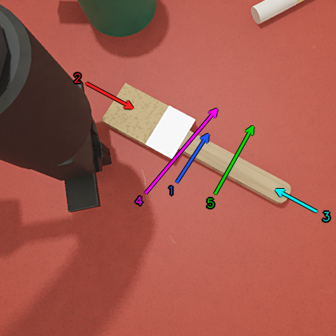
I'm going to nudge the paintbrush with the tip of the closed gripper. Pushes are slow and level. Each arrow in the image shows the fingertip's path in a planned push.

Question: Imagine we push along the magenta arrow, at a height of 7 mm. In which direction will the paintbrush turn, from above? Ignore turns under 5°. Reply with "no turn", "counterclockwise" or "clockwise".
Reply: counterclockwise
